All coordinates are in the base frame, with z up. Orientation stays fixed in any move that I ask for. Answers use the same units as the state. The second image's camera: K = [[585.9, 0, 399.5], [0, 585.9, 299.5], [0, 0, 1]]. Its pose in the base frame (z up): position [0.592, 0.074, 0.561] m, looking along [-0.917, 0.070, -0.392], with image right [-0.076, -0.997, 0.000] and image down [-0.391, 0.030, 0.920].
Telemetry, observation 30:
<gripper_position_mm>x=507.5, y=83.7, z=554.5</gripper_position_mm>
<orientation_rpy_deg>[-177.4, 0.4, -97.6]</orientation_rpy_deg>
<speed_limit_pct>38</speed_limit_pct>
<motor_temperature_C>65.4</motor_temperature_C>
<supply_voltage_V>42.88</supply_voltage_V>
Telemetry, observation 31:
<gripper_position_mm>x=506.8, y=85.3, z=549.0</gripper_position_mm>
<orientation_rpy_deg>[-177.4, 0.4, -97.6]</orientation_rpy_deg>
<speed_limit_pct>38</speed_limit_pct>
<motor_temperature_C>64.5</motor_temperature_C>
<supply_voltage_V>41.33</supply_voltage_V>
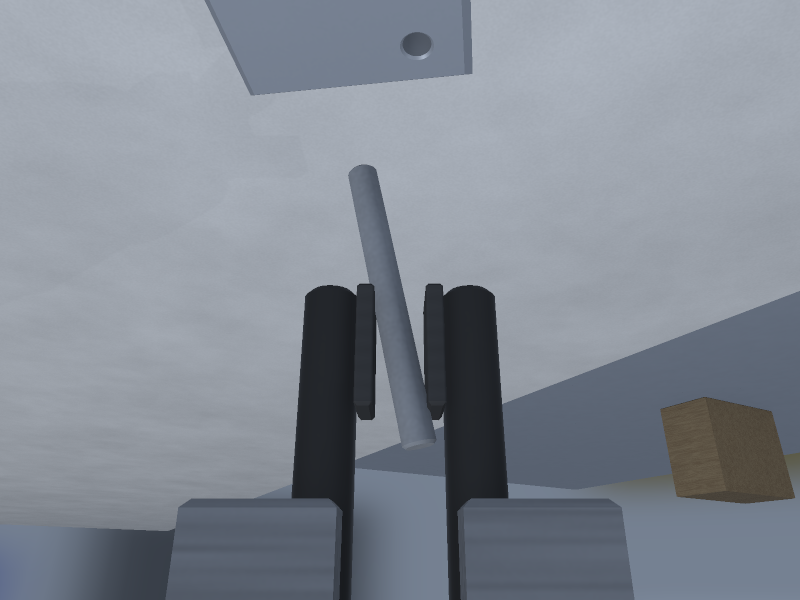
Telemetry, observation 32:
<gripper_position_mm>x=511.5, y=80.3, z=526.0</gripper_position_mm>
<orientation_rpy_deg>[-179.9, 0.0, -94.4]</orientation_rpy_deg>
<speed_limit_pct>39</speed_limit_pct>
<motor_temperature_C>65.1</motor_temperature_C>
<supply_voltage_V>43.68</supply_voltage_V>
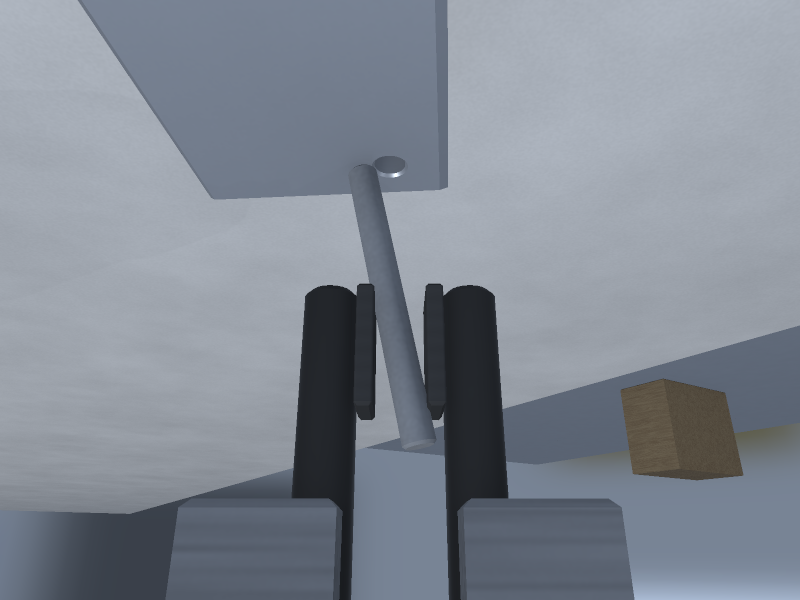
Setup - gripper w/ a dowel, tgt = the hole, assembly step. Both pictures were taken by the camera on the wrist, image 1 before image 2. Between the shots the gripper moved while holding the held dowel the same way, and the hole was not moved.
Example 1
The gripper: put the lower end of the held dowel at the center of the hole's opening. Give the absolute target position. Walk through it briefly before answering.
Now at x=511.5, y=80.3, z=526.0
Move by x=0.3, y=-4.7, z=-0.5
x: 511.5 + 0.3 = 511.8
y: 80.3 - 4.7 = 75.6
z: 526.0 - 0.5 = 525.5
Final answer: x=511.8, y=75.6, z=525.5
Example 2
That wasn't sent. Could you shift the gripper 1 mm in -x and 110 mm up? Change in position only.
x=-1.0, y=0.0, z=110.0
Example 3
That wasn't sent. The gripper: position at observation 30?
x=507.5, y=83.7, z=554.5
